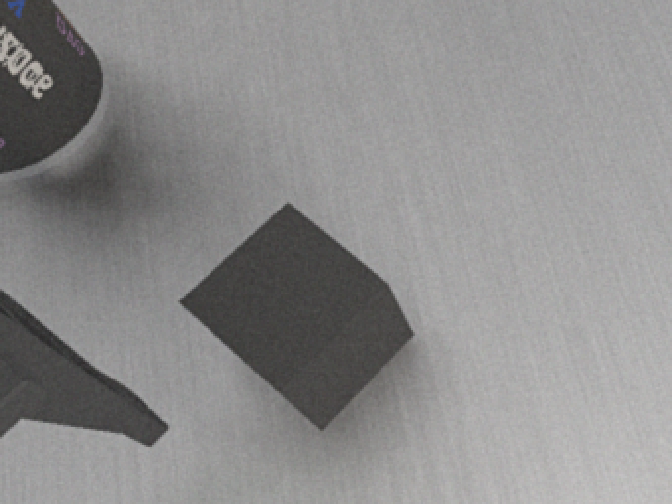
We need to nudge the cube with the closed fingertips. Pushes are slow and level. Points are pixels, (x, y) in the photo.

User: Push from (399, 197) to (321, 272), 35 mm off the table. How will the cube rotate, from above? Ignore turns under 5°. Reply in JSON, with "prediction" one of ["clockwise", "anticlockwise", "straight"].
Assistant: {"prediction": "straight"}
